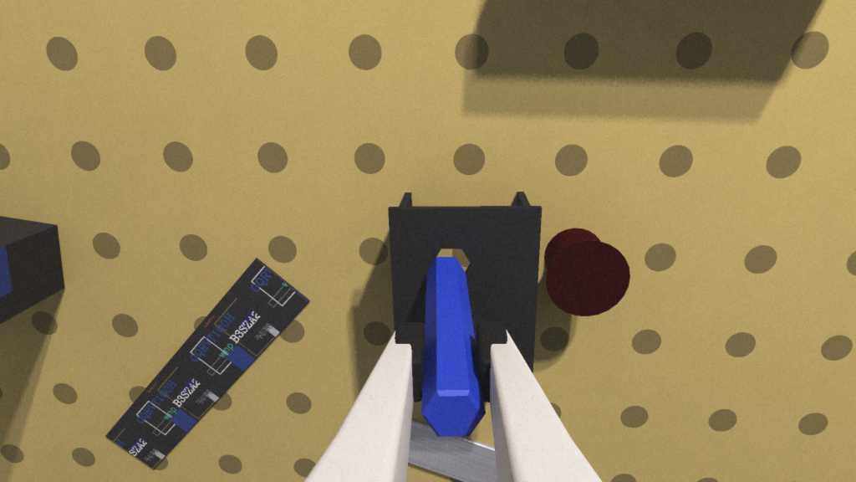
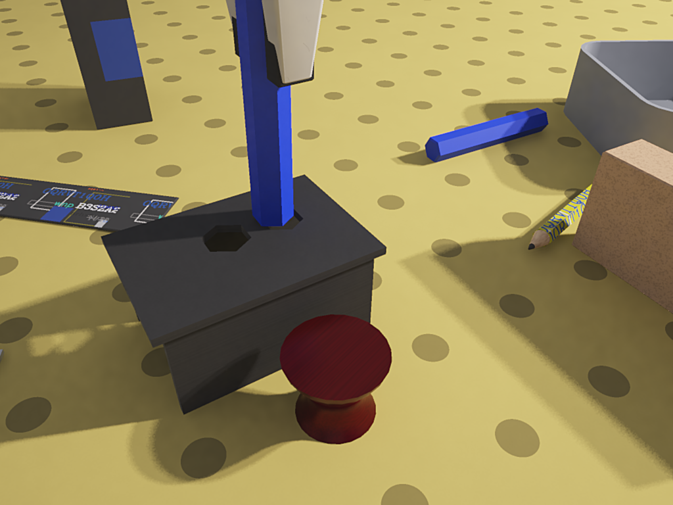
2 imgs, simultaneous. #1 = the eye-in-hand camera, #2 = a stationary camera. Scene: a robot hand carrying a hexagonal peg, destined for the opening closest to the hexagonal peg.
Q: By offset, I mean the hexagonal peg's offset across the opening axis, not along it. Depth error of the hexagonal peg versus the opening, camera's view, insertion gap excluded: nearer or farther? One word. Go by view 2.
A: farther
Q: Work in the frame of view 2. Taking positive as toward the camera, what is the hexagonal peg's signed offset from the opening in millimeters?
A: -0.8 mm
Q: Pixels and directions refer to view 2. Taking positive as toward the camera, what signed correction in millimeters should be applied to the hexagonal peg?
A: +0.8 mm
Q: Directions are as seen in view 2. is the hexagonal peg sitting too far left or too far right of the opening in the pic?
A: too far left
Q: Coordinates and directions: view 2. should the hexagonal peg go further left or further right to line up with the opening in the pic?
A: further right
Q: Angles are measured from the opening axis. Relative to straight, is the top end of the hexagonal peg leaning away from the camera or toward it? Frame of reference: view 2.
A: It leans 3 degrees toward the camera.
